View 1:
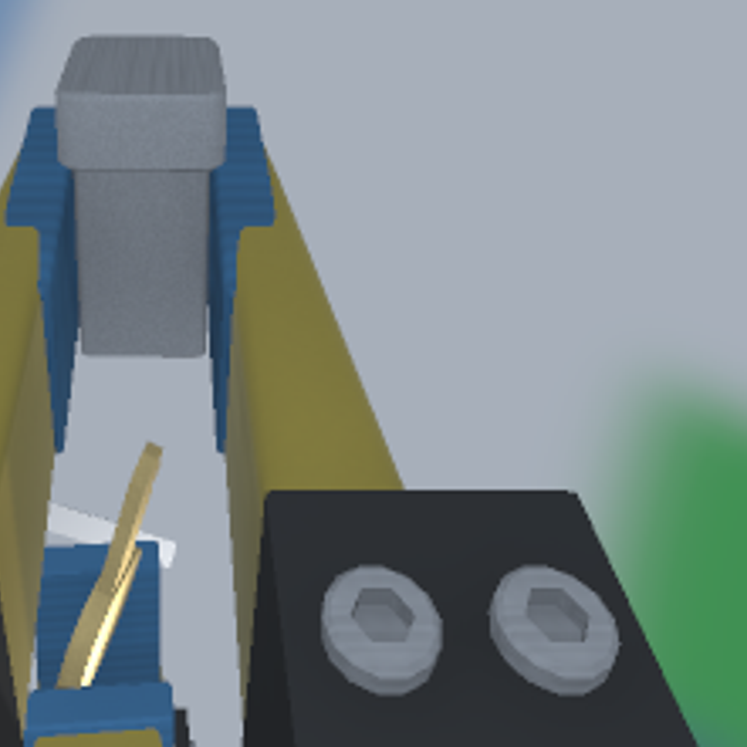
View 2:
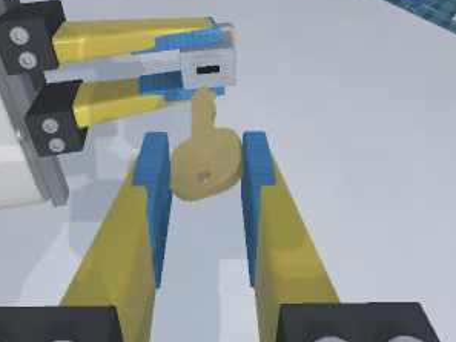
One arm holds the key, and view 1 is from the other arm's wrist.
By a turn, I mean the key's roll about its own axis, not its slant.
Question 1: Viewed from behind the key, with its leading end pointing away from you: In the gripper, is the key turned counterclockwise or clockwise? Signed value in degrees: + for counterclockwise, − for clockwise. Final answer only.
23.6

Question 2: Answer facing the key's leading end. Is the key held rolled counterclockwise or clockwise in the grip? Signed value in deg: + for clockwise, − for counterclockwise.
23.6

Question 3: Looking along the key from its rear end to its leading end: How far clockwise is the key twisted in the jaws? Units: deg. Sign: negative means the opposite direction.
-23.6
